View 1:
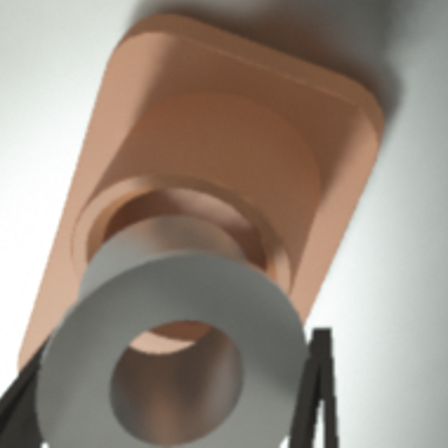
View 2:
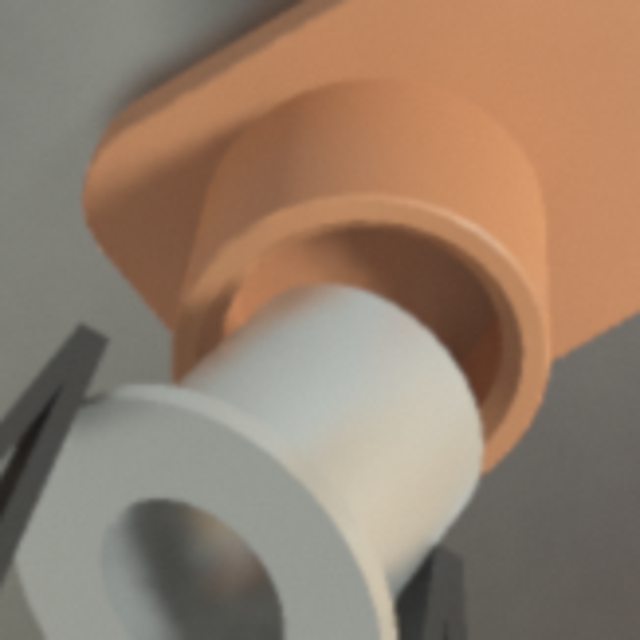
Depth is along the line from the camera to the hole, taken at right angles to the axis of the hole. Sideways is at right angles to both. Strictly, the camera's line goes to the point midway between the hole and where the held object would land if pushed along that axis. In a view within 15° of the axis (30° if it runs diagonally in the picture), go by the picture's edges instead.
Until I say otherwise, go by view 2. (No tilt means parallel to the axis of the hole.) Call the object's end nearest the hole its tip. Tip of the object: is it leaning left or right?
Right.
